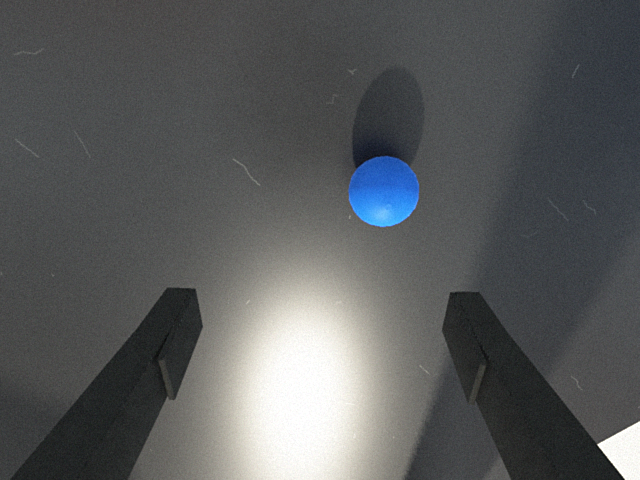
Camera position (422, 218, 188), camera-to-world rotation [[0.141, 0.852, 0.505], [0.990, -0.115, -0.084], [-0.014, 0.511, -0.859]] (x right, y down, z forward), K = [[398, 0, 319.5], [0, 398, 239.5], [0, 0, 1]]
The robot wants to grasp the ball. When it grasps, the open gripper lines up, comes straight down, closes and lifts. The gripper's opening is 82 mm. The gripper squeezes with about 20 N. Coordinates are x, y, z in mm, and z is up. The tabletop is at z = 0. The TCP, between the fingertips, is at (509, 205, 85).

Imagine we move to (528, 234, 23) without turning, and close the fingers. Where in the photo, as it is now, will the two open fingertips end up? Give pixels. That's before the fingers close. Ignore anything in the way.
(303, 246) and (472, 249)

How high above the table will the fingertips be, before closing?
23 mm

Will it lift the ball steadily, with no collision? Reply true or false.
false
